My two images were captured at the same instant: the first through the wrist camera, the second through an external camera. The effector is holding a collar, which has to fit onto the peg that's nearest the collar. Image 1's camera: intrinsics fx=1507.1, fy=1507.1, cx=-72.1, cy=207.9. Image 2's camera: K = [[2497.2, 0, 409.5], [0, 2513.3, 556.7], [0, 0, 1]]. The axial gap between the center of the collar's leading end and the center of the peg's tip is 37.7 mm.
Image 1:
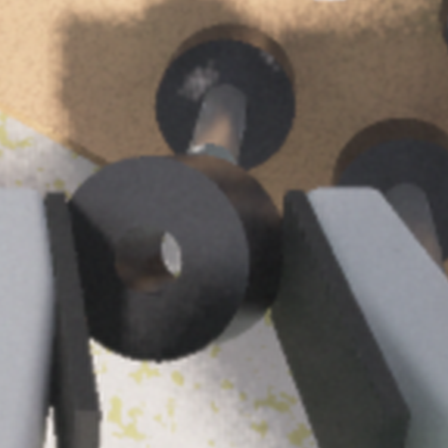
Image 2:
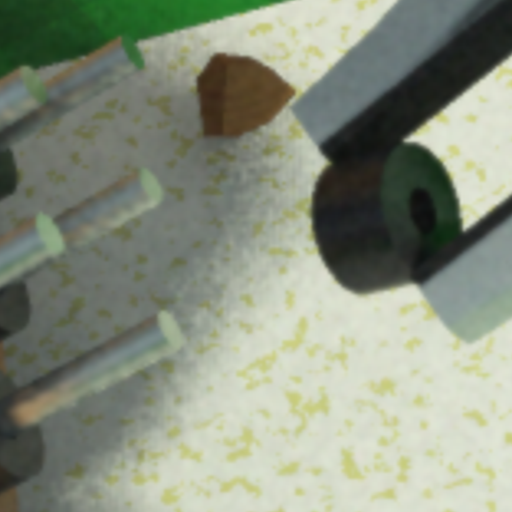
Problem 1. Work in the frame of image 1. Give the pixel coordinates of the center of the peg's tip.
x=210, y=168
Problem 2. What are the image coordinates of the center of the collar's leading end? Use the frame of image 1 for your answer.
x=193, y=249
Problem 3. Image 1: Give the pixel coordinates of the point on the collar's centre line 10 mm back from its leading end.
x=162, y=256
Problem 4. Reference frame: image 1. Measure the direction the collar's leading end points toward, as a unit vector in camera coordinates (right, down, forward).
[0.49, -0.05, 0.87]
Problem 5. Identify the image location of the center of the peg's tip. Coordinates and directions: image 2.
x=170, y=329
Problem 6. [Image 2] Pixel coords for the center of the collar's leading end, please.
x=351, y=228
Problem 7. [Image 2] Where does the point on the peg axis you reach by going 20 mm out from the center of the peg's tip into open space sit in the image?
x=266, y=277
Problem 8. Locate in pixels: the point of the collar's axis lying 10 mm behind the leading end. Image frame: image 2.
x=400, y=216
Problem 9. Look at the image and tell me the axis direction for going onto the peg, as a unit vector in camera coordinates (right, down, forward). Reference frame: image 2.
[-0.84, 0.40, 0.36]
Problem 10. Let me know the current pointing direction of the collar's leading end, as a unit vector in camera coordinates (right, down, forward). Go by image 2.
[-0.81, 0.12, 0.58]
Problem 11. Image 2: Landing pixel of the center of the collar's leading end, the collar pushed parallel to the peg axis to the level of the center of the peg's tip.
x=168, y=327
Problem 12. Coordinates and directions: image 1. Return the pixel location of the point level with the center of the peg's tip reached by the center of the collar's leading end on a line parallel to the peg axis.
x=212, y=163
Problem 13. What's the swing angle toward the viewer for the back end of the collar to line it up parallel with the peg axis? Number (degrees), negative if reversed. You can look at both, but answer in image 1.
-10
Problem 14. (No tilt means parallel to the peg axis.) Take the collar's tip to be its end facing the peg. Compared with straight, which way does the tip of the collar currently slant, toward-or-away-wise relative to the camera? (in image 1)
Away from the camera
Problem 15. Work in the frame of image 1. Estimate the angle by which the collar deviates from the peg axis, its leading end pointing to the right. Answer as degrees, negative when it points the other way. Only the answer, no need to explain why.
18
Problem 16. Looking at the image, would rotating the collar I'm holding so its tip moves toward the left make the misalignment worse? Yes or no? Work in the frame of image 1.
No
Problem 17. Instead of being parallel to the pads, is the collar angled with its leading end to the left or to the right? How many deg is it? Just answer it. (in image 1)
right, 29°
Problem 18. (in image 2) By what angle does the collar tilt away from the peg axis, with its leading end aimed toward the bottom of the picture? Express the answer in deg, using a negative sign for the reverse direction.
-12
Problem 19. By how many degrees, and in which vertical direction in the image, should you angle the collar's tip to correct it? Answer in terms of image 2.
12° down
